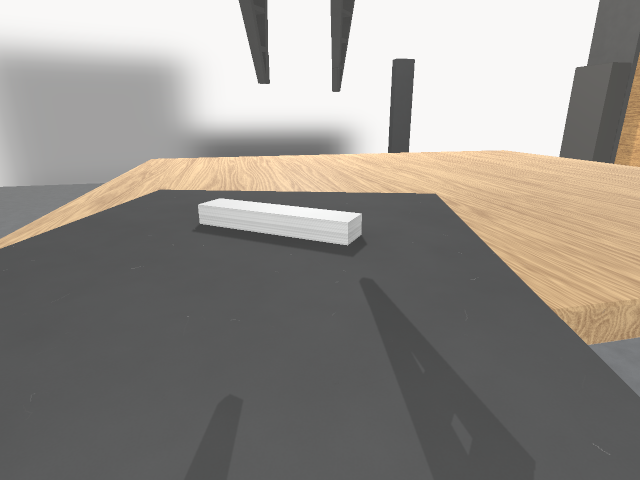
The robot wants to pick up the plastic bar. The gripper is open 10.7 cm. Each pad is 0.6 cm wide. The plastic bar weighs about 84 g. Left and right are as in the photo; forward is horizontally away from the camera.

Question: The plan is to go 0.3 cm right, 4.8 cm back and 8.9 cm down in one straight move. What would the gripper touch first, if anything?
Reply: Nothing
